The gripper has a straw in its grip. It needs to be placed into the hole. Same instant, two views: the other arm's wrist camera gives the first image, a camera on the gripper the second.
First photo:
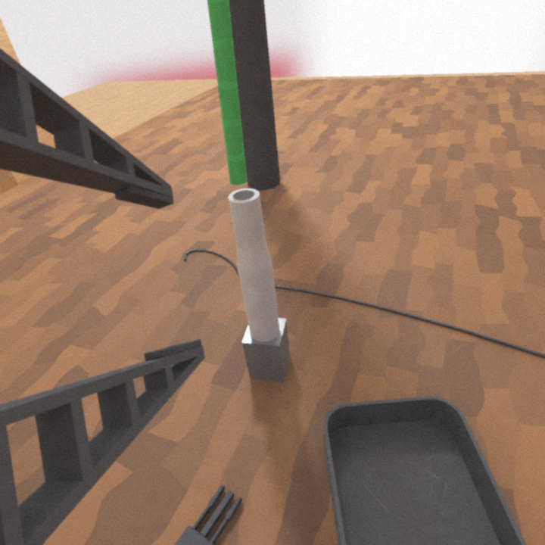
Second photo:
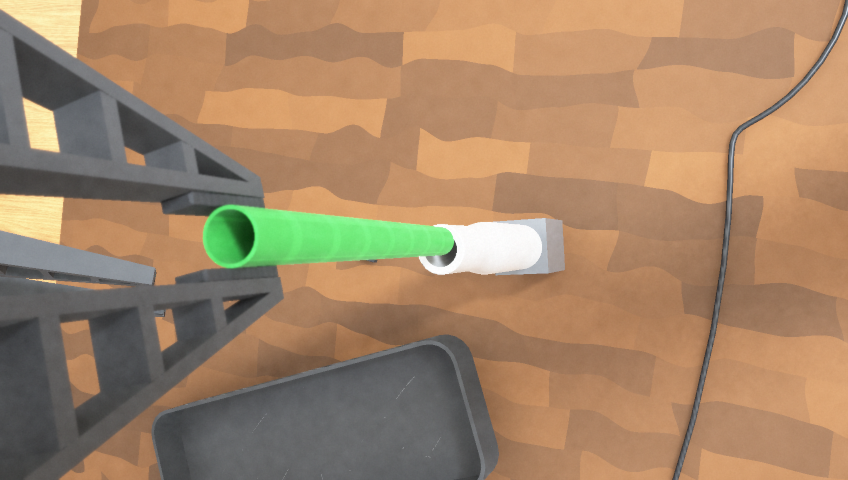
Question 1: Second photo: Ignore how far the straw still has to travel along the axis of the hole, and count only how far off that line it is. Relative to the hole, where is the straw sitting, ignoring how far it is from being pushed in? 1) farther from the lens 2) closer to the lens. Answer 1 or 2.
2
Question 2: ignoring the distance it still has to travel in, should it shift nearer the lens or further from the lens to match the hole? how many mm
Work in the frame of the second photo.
further from the lens, 2.8 mm
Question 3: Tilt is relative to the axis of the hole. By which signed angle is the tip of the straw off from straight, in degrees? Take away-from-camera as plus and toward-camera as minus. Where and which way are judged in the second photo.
+7°
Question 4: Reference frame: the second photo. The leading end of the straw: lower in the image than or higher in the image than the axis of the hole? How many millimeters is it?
Higher, 3.2 mm
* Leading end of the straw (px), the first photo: [238, 182]
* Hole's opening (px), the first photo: [243, 195]
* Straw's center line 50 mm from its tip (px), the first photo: [228, 93]
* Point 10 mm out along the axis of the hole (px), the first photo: [241, 180]
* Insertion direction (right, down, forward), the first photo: [0.10, 0.79, 0.60]
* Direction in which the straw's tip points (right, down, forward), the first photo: [0.07, 0.86, 0.50]
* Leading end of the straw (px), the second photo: [440, 241]
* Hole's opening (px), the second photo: [440, 249]
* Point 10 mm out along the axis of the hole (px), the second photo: [430, 249]
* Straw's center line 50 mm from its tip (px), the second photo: [400, 240]
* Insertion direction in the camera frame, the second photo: [0.39, 0.00, 0.92]
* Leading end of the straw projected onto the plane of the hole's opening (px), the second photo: [446, 241]
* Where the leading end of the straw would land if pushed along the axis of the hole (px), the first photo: [240, 192]
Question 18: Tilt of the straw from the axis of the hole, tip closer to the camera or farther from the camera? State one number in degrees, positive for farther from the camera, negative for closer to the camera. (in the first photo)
-7
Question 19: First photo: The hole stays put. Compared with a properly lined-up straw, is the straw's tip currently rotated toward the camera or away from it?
The tip is rotated 7° toward the camera.
